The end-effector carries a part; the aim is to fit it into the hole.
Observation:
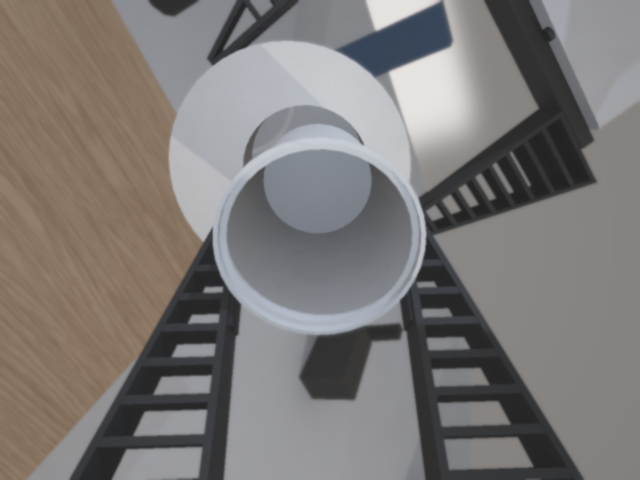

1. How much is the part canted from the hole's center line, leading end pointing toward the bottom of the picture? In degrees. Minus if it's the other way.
1
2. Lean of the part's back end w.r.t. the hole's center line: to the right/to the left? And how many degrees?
0 deg
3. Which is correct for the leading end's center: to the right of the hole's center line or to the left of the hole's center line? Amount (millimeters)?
Right, 4 mm
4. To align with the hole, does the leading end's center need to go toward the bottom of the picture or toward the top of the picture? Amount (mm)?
Up, 3 mm
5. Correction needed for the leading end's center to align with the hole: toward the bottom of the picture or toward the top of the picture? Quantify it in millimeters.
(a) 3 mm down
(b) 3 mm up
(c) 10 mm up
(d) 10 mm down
b
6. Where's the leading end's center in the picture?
[317, 182]
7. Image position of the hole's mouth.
[306, 171]
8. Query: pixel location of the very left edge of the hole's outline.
[242, 171]
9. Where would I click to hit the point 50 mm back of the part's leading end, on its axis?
[319, 232]
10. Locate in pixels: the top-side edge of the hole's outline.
[304, 105]
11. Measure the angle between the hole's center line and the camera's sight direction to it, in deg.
13 deg
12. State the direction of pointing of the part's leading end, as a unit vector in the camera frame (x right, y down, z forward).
[-0.03, -0.37, 0.93]
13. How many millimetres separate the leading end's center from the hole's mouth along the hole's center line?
Unclear when looking along the axis: probably 0 to 9 mm. A side view would settle it.
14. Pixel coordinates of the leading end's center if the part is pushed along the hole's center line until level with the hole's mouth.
[317, 180]
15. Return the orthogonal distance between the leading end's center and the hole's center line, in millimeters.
5 mm
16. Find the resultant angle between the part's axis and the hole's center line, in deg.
1 deg
